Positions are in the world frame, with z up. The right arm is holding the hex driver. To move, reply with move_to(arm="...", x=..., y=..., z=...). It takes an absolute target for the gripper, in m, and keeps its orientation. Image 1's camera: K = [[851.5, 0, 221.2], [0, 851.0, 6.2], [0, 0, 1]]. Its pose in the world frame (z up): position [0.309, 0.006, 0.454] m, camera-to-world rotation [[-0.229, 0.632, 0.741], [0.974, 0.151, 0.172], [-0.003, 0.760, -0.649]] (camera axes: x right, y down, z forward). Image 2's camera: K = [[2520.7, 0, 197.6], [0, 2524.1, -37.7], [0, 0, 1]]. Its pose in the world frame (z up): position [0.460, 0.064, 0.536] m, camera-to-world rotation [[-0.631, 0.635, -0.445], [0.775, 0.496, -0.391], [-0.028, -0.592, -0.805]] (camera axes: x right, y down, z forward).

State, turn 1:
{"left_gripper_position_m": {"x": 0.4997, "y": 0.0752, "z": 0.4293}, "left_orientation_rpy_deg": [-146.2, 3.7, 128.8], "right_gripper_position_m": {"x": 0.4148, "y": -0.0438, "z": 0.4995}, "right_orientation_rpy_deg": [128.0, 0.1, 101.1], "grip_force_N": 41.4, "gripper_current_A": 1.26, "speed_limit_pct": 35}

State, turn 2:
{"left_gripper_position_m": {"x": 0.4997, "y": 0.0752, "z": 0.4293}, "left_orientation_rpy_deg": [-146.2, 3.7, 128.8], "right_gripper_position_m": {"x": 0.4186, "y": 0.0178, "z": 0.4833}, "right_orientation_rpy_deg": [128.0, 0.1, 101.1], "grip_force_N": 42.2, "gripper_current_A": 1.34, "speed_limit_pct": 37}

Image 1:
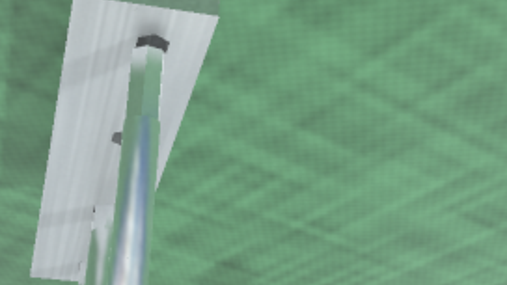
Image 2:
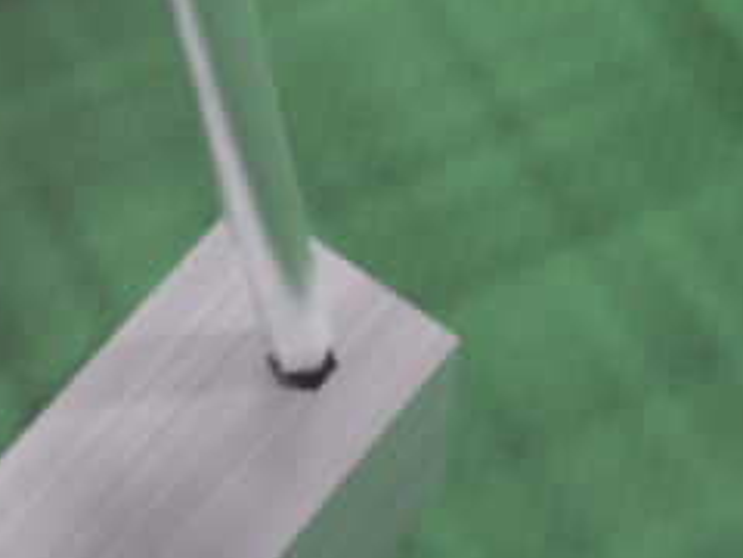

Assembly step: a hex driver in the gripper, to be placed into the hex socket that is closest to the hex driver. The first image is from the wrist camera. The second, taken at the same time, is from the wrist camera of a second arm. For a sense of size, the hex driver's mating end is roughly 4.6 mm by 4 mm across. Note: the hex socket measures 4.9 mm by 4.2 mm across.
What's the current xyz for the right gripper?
{"x": 0.4186, "y": 0.0178, "z": 0.4833}

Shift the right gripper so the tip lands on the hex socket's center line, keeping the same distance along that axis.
move_to(arm="right", x=0.4189, y=0.0183, z=0.4833)

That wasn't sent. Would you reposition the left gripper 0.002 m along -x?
move_to(arm="left", x=0.4977, y=0.0752, z=0.4293)
